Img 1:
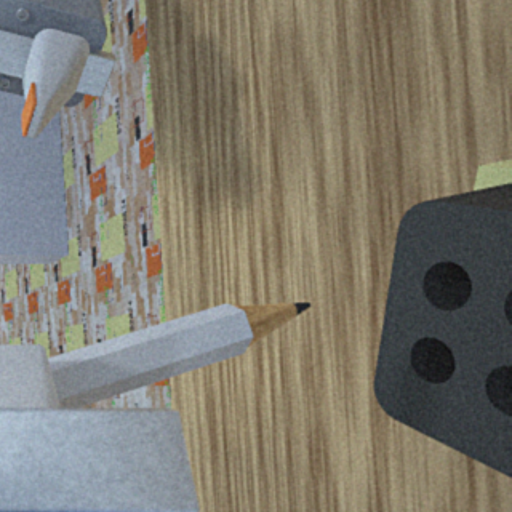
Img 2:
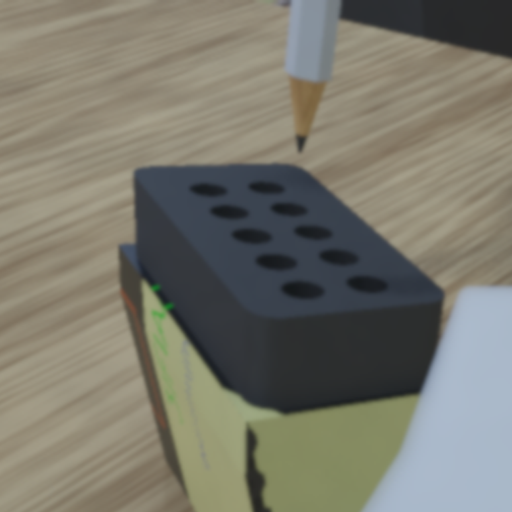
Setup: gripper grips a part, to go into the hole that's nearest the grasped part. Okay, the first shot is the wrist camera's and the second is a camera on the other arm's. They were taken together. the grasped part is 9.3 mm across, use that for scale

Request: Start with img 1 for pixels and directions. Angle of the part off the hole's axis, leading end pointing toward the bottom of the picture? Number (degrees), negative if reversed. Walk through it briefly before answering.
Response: Leading end at (309,304)
50 mm back along its center line: (58,384)
If it were straight, that would be at (57,368)
The difference has a component of 16.4 px toward the bottom of the picture
At about 6.13 px/mm, that's 16.4 / 6.13 = 2.7 mm
Its rear end leans asin(2.7 / 50) = 3° that way, so its leading end points toward the top of the picture
Answer: -3

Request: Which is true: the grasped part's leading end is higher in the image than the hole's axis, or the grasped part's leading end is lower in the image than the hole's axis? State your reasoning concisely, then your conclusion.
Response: Leading end at (309,304), hole at (446,286)
Gap along the axis ≈ 32.0 mm
Pushed straight in, it lands at (443,271)
Its miss has a component of 15.5 px toward the top of the picture
Scale that way ≈ 5.13 px/mm
Offset = 15.5 / 5.13 = 3.0 mm
Answer: Higher

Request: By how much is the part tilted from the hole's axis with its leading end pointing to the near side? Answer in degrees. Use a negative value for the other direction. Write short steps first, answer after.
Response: If it were straight, the part would be seen about 49° from end-on
It's seen about 50° from end-on
Its rear end leans 50 - 49 = 1° to the far side, so its leading end points to the near side
Answer: 1

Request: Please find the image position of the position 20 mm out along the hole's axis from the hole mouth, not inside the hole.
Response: (365,307)

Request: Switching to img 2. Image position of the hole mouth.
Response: (302,289)

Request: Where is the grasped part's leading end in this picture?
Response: (299,152)

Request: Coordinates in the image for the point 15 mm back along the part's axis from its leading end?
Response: (307,79)

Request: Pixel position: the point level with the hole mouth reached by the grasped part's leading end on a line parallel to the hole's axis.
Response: (293,293)
